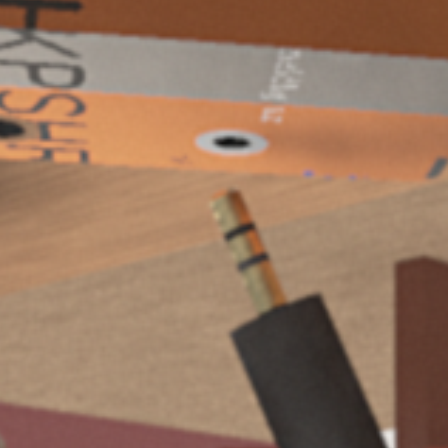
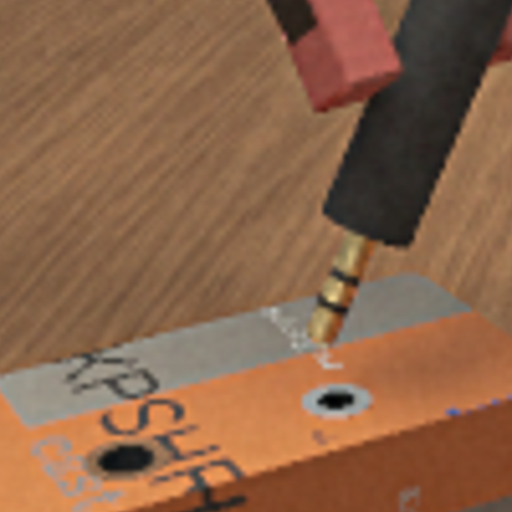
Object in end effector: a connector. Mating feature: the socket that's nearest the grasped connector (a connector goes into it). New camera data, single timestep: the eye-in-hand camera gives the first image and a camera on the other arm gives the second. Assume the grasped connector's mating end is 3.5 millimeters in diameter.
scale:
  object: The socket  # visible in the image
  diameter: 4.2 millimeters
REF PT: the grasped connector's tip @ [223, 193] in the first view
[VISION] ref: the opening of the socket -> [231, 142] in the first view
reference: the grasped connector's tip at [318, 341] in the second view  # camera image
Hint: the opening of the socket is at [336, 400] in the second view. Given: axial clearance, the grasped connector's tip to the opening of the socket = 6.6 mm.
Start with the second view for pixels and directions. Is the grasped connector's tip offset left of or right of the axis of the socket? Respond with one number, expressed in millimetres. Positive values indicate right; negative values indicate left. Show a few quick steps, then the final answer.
Tip at [318, 341], socket at [336, 400]
Gap along the axis ≈ 6.6 mm
Pushed straight in, it lands at [321, 394]
Its miss has a component of 15.1 px left
Scale that way ≈ 8.97 px/mm
Offset = 15.1 / 8.97 = 1.7 mm
Answer: -1.7
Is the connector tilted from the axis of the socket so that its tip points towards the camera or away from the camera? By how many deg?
8° towards
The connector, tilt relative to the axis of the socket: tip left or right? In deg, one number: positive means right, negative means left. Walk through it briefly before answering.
Tip at [318, 341]
30 mm back along its center line: [423, 91]
If it were straight, that would be at [304, 80]
The difference has a component of 120.1 px right
At about 9.54 px/mm, that's 120.1 / 9.54 = 12.6 mm
Its tail end leans asin(12.6 / 30) = 25° that way, so its tip points left
Answer: -25
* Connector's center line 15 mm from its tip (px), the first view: [278, 322]
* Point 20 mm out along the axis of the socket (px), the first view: [223, 322]
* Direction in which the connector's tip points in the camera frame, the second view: [-0.40, 0.88, 0.26]
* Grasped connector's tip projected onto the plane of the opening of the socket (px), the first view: [225, 135]
